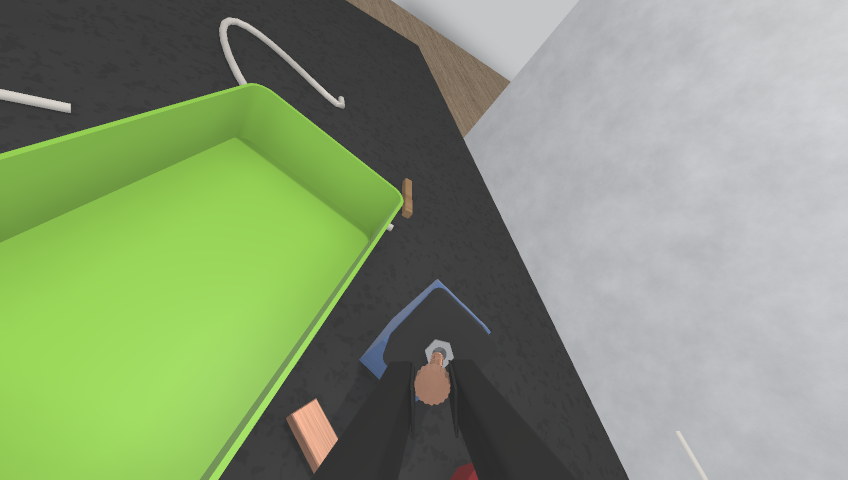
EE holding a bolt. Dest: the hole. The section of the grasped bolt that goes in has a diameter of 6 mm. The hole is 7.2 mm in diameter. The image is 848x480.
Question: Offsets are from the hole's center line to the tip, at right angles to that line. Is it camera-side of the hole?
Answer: Yes.

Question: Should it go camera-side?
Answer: No.

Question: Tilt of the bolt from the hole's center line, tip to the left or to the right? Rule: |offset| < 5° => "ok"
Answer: right

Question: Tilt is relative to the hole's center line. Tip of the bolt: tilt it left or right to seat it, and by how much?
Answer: Left by 7.1°

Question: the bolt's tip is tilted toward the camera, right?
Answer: yes

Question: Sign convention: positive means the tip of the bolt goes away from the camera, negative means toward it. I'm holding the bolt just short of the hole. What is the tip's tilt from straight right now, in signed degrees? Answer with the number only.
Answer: -2.8

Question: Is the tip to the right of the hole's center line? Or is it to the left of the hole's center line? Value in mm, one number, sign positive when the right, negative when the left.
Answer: -1.3

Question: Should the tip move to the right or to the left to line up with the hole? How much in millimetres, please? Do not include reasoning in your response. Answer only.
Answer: right, 1.3 mm
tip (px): [437, 358]
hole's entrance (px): [439, 354]
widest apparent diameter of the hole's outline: 15 px
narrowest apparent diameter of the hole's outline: 14 px
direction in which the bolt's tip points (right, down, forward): [0.11, -0.05, 0.99]
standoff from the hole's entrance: 9.3 mm
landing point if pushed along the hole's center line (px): [436, 352]
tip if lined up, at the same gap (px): [440, 360]
